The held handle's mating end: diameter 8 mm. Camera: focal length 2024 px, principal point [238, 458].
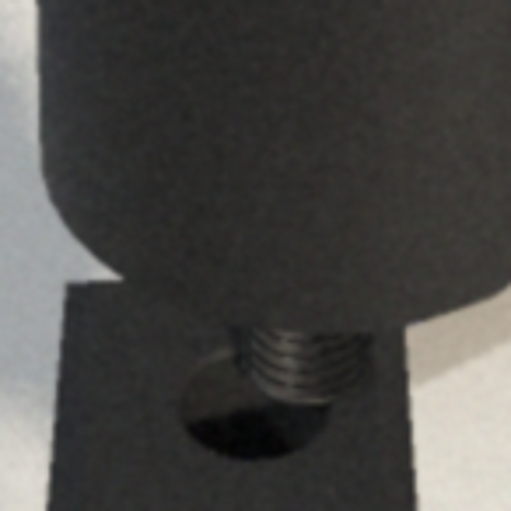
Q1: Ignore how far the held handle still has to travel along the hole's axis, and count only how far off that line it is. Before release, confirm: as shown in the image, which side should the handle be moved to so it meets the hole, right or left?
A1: Left
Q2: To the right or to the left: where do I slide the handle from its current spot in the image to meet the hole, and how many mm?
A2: To the left, 3 mm
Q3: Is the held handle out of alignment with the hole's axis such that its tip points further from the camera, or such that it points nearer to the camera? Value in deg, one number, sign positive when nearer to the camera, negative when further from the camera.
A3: 0
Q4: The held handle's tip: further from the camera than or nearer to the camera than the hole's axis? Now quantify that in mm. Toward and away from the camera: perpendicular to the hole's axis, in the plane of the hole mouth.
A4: 3 mm further
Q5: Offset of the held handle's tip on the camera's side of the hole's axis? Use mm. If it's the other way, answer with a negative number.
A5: -3
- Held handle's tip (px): [304, 363]
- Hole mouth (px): [253, 401]
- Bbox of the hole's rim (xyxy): [180, 349, 326, 456]
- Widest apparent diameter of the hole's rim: 146 px
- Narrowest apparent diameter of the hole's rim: 107 px
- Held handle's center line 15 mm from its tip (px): [312, 180]
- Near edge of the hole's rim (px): [251, 457]
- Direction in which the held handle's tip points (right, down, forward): [-0.01, 0.66, 0.75]
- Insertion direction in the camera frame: [-0.01, 0.66, 0.75]
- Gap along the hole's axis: 0 mm
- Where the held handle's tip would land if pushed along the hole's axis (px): [304, 364]
